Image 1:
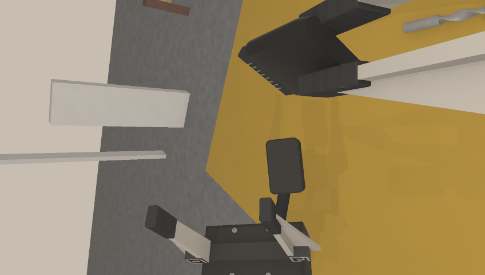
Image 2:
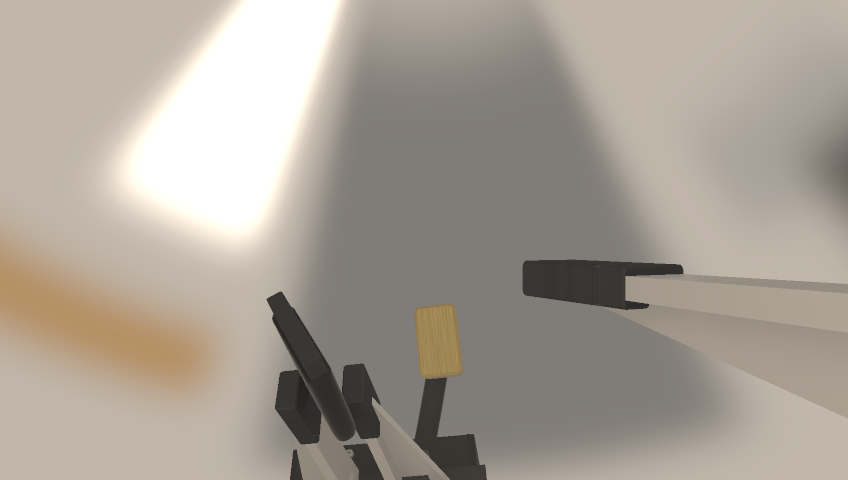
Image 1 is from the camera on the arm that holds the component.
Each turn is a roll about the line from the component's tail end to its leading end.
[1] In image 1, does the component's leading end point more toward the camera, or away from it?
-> Away

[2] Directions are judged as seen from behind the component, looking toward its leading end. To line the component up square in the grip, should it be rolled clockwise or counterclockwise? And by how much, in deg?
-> 31 deg counterclockwise
